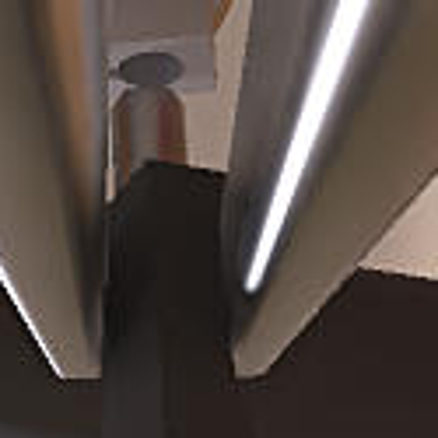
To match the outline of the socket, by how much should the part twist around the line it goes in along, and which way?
Anticlockwise, 30°.

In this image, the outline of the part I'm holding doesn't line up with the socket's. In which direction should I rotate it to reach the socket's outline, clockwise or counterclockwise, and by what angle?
Counterclockwise, 30°.

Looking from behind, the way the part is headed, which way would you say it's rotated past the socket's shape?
Clockwise.
